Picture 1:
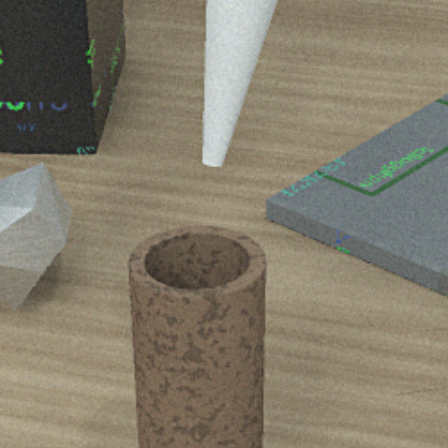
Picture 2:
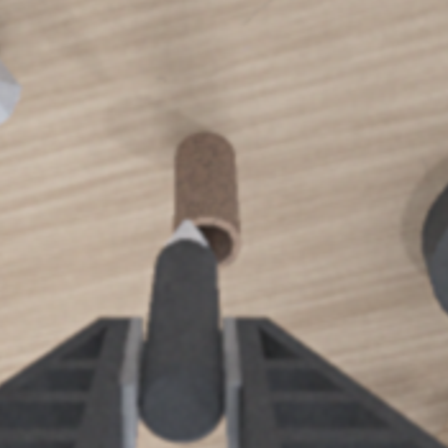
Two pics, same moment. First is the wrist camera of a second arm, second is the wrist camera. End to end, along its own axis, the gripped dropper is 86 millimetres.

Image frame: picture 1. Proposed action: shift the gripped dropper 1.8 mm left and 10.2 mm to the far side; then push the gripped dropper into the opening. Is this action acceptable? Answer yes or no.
No. That move goes the wrong way. Swing the gripped dropper's rear end 11° left and 18° to the near side, pivoting on its tip. Move the gripped dropper 1.8 mm left and 10.2 mm to the near side. Then push it straight in.
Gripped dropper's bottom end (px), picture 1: [212, 164]
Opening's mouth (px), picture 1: [197, 260]
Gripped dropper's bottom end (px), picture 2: [187, 225]
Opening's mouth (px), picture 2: [207, 245]
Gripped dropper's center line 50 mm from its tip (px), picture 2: [184, 308]
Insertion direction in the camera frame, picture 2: [-0.01, -0.63, 0.77]
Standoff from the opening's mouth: 5.7 mm
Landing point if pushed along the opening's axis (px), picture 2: [187, 209]
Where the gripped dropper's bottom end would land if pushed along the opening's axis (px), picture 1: [212, 212]
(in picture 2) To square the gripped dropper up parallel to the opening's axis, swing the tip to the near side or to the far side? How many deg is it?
Near side, 21°
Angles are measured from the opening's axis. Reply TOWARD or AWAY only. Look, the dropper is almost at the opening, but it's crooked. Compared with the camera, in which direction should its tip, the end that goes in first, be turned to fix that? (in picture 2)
TOWARD
